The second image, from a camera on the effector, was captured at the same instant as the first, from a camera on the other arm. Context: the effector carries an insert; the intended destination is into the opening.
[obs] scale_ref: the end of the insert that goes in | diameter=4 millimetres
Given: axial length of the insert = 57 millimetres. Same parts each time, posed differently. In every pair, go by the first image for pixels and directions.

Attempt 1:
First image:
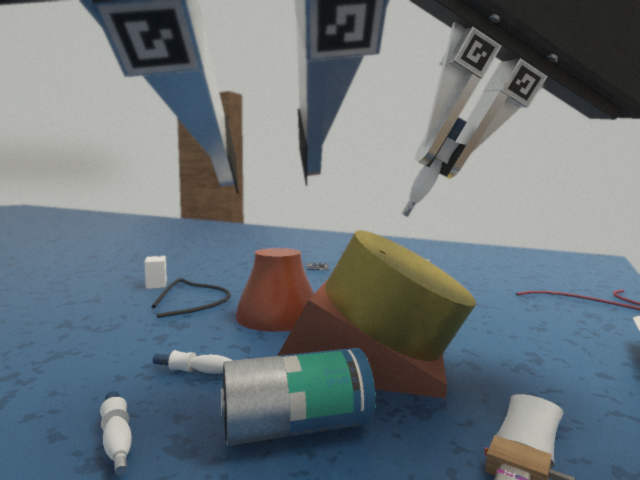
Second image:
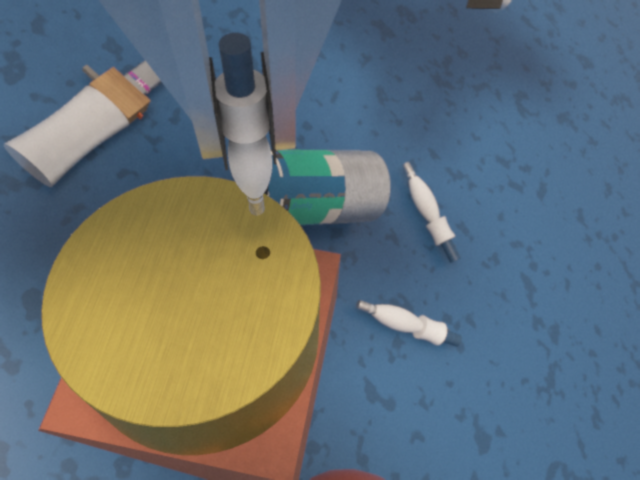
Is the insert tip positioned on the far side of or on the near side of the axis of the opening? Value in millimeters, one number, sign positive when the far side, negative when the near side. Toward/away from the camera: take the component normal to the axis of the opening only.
0.0
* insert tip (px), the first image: (404, 215)
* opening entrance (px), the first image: (382, 252)

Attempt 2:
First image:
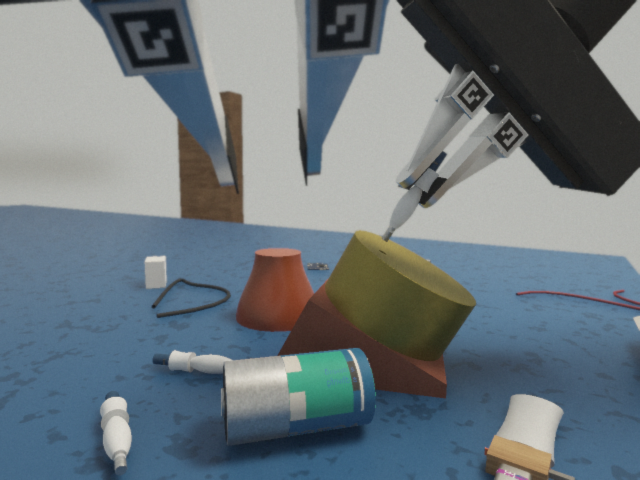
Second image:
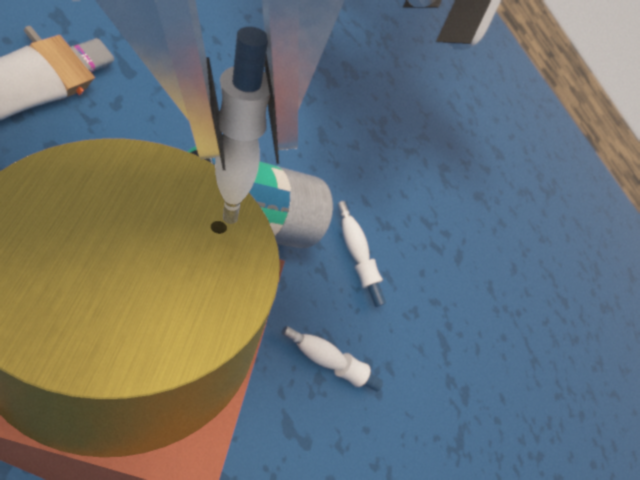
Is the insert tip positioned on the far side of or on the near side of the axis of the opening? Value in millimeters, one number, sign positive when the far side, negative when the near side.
0.8
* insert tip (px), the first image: (384, 240)
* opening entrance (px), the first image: (382, 252)

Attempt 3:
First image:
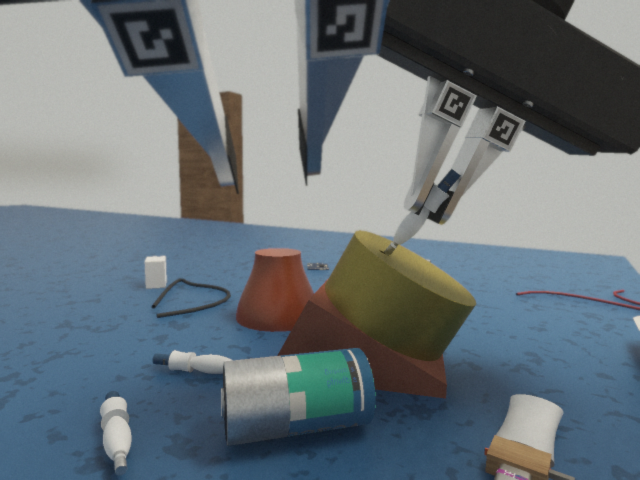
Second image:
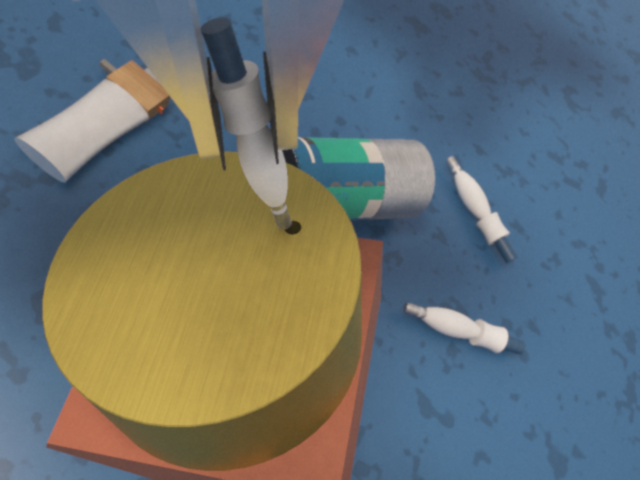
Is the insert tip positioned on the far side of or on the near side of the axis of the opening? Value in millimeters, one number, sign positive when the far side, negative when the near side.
-0.3
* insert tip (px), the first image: (386, 253)
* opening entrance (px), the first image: (382, 252)
